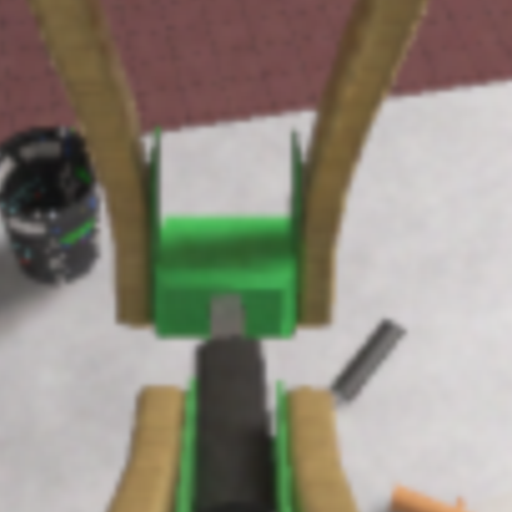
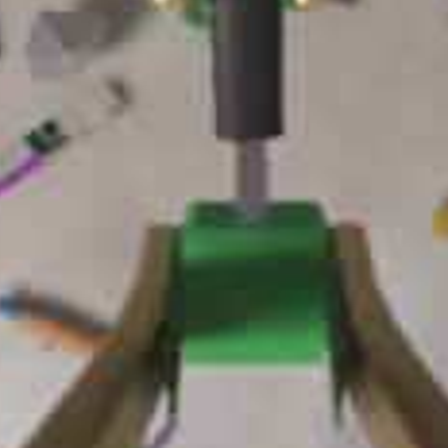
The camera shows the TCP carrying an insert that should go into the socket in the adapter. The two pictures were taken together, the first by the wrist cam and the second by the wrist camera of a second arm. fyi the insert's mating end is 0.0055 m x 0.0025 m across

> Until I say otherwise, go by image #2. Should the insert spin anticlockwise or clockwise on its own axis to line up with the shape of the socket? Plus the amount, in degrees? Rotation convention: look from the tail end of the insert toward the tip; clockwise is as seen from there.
Hard to tell from this view: somewhere between 37.0° clockwise and 8.0° anticlockwise. I'd look again from closer, or from another side.
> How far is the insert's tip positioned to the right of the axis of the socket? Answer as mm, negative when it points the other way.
0
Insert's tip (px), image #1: (226, 300)
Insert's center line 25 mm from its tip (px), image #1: (229, 373)
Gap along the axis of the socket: 0 mm
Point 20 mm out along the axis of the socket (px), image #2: (251, 112)
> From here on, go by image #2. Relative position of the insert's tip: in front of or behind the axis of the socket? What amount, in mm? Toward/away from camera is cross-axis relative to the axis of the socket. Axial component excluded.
3 mm in front
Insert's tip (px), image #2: (252, 220)
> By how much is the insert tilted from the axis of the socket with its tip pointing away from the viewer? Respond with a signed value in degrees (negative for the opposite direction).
0.0
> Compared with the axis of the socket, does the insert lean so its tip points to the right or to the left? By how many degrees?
1.2° right
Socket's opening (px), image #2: (252, 212)
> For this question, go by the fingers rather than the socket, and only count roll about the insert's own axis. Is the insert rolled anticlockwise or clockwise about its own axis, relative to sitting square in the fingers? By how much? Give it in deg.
Can't tell exactly from this view: somewhere between 32.0° clockwise and 12.0° anticlockwise. I'd look again from closer, or from another side.
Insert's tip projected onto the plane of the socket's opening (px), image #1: (226, 300)
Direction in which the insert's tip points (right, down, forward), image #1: [-0.02, -0.38, 0.92]
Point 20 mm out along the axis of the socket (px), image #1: (226, 372)
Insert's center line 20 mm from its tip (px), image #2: (249, 118)
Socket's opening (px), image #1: (226, 314)
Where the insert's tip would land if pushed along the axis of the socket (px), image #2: (252, 221)
